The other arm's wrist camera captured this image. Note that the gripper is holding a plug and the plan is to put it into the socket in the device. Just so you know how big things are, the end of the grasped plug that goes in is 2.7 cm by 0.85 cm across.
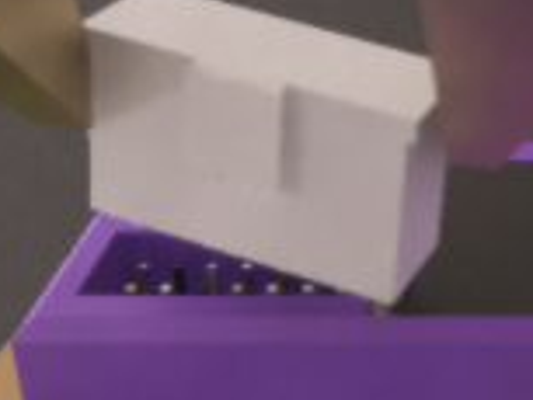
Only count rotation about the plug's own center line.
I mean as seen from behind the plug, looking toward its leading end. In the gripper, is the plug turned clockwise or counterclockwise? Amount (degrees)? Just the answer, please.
clockwise, 17°
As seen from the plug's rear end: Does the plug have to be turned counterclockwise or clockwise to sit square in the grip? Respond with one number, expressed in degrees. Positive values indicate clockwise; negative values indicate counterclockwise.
-17
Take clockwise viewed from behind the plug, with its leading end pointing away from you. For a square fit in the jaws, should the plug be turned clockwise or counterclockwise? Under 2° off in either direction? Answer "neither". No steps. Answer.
counterclockwise
